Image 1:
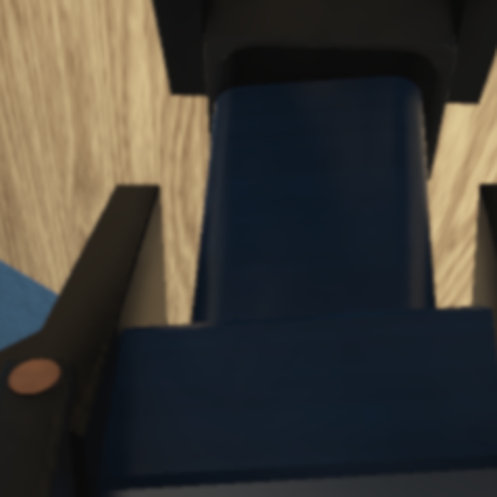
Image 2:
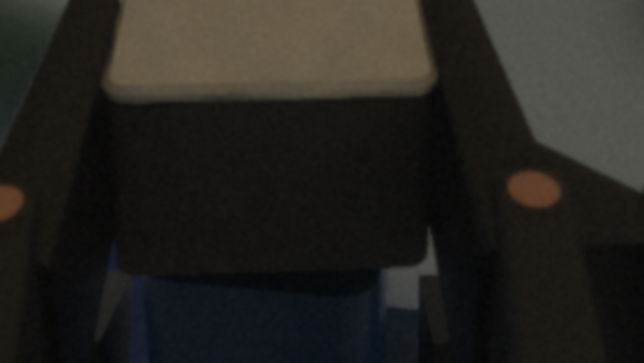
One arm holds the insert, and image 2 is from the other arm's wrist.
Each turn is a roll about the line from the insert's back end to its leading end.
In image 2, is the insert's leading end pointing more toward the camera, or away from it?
toward

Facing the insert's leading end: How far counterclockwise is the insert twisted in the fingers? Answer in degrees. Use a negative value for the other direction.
-7

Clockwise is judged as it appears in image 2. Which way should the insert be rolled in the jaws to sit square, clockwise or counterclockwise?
counterclockwise

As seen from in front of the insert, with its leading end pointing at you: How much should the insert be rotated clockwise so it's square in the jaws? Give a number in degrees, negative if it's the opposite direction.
-7

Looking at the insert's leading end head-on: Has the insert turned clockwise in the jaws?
yes
